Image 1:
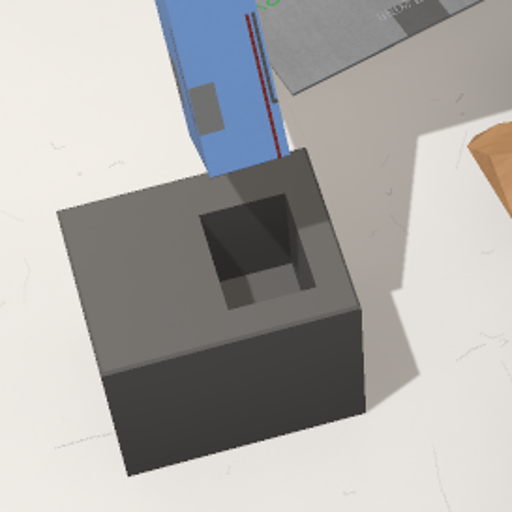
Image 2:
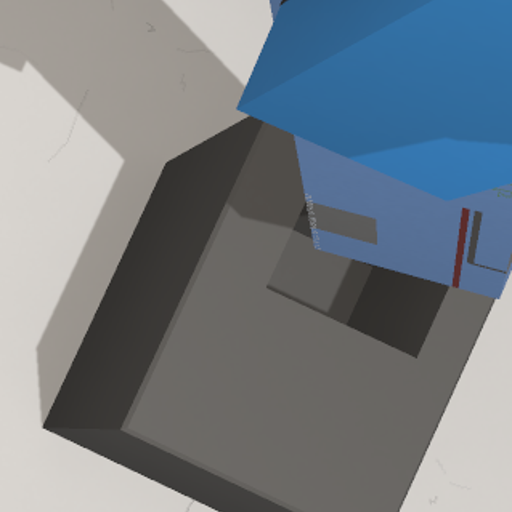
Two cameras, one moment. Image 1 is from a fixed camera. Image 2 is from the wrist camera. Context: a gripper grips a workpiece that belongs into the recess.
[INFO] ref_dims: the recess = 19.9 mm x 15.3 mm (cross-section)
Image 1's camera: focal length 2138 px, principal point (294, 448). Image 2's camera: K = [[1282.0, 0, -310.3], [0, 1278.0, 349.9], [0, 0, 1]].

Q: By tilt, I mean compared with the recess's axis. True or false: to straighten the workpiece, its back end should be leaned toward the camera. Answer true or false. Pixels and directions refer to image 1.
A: true

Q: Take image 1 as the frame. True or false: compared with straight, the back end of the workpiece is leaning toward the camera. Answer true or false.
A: false

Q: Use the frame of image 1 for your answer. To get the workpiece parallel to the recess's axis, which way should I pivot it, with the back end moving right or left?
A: Right

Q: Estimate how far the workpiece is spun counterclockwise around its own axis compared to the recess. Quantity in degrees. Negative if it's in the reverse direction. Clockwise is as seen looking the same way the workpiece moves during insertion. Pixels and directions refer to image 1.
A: +2

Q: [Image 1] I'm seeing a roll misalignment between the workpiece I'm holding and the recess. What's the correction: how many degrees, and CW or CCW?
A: 2° CW

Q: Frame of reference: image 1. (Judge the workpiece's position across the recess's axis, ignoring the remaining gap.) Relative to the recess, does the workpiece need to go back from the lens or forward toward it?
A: Forward toward the lens, 5.7 mm.

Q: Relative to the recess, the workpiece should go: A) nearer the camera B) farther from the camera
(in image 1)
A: A

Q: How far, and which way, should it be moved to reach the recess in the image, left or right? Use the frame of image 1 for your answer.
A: 0.8 mm right

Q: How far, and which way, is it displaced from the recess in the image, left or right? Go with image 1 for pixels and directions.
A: 0.8 mm left
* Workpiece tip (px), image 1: (239, 146)
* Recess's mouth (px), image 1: (257, 250)
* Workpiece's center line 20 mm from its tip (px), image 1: (211, 32)
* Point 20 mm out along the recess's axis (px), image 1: (248, 183)
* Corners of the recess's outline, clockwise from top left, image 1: (198, 215), (285, 193), (316, 287), (228, 310)
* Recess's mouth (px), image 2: (367, 266)
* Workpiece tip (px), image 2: (428, 216)
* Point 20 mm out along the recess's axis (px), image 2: (463, 244)
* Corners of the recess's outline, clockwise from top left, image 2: (317, 175), (468, 245), (416, 358), (265, 287)
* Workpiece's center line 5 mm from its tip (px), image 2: (429, 200)
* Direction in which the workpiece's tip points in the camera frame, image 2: [0.47, 0.23, 0.85]
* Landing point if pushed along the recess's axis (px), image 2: (324, 245)
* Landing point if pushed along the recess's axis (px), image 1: (248, 223)
